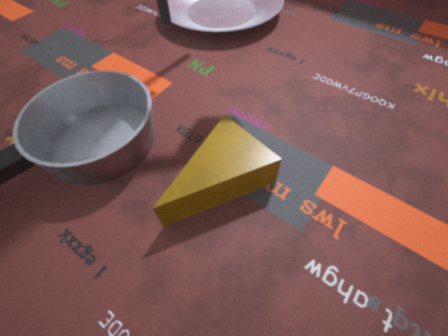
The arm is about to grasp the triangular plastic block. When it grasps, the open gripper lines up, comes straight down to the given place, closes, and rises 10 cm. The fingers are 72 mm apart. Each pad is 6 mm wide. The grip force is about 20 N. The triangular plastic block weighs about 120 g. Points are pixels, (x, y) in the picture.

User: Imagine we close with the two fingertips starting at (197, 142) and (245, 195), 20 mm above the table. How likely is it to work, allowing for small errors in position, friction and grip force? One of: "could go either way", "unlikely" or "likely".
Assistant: likely
